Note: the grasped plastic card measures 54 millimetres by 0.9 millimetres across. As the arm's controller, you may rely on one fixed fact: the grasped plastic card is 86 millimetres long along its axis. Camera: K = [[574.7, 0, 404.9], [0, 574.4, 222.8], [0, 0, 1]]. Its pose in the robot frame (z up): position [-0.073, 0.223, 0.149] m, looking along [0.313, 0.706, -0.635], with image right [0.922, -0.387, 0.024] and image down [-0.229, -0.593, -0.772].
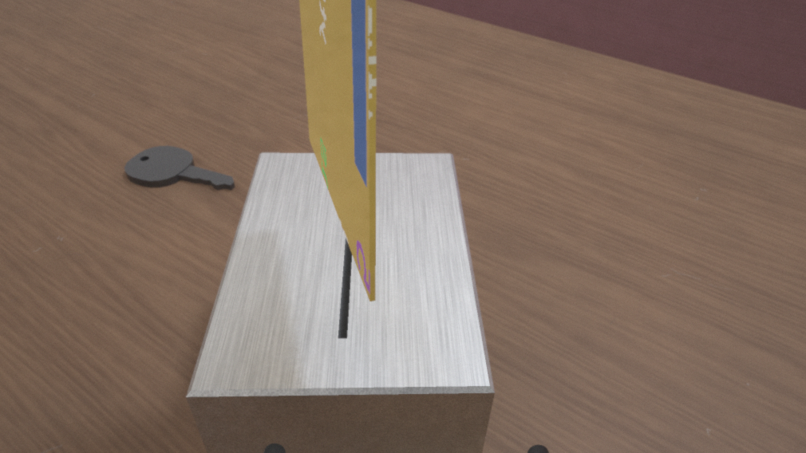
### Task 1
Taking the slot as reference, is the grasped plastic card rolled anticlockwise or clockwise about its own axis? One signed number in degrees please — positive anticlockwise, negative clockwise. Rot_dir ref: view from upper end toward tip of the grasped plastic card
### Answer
+15
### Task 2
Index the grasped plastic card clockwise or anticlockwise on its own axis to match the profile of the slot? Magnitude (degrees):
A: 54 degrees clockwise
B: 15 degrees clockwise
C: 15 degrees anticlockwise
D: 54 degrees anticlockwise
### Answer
B
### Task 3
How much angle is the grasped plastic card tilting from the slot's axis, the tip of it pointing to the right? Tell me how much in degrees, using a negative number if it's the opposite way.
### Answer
-1
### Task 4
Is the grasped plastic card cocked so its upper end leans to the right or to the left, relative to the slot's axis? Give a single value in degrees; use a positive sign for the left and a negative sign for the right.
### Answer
-1
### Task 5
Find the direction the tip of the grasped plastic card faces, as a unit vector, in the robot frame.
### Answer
[-0.03, -0.06, -1.00]
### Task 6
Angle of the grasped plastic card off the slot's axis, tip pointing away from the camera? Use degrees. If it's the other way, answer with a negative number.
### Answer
-4
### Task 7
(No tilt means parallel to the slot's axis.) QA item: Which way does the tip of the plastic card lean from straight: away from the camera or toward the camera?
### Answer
The tip leans 4° toward the camera.
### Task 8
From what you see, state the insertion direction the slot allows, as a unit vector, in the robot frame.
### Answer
[0.00, 0.00, -1.00]
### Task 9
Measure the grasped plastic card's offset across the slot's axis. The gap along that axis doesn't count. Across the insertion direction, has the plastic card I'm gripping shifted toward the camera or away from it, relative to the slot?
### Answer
It has shifted toward the camera.
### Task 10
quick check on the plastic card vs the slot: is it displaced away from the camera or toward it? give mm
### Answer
toward the camera, 15.9 mm
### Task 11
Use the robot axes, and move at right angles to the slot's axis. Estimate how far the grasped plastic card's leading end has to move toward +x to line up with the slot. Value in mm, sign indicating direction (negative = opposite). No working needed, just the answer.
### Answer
+6.4
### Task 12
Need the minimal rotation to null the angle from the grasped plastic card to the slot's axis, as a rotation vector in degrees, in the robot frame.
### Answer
[3, -2, 0]
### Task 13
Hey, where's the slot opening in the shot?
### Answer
(348, 247)
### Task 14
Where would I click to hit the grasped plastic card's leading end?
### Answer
(336, 205)
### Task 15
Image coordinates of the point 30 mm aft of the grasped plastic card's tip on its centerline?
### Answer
(329, 48)
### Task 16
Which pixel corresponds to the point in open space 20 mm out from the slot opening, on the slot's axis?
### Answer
(345, 177)
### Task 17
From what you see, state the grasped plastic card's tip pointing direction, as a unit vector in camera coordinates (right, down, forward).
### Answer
[-0.03, 0.81, 0.58]
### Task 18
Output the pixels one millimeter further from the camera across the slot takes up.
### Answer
2.8
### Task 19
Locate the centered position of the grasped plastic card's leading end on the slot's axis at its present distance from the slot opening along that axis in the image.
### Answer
(344, 159)
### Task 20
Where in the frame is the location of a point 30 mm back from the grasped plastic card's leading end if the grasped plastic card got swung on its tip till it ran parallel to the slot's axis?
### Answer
(326, 52)
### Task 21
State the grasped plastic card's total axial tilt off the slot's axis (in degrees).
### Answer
4 degrees
